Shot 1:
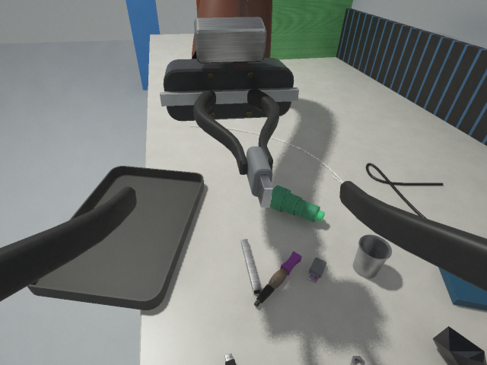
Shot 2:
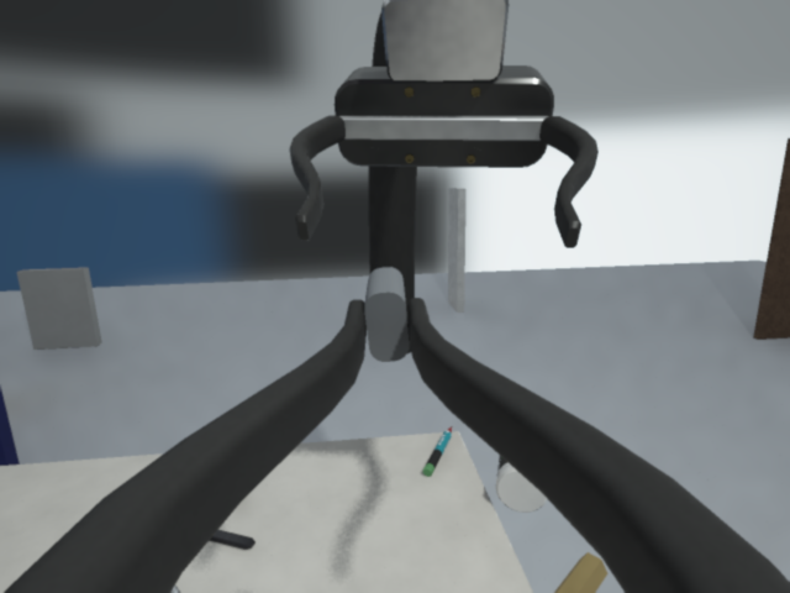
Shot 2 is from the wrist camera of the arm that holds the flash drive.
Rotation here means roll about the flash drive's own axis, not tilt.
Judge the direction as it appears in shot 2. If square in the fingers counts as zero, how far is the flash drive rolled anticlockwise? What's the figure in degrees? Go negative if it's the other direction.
4

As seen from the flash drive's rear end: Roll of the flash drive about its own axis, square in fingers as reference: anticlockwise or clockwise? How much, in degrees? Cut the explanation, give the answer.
4 degrees anticlockwise

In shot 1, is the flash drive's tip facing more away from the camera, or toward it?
toward
